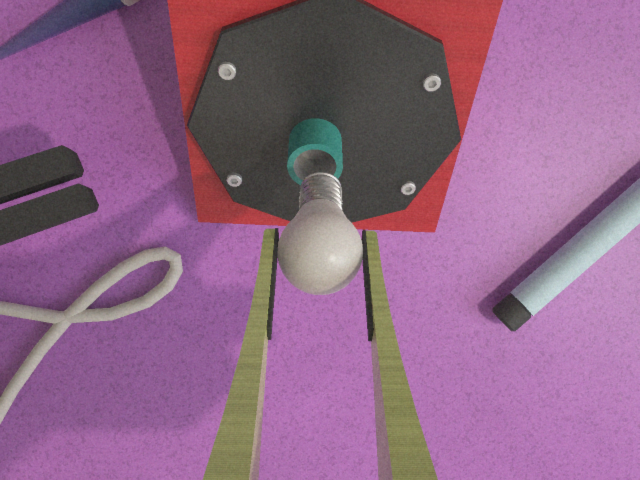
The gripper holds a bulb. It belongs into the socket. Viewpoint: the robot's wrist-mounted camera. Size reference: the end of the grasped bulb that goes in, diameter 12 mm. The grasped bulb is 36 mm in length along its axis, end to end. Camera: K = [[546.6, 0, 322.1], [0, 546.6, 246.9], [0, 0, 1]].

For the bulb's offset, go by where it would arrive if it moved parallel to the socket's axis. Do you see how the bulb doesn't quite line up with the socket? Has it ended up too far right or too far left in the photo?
It's ended up too far right.
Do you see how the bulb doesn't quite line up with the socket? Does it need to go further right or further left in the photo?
It needs to go further left.
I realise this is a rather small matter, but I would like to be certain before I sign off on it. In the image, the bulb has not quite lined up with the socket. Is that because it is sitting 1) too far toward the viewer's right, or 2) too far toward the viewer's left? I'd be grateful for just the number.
1
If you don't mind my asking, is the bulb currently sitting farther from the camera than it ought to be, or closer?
farther
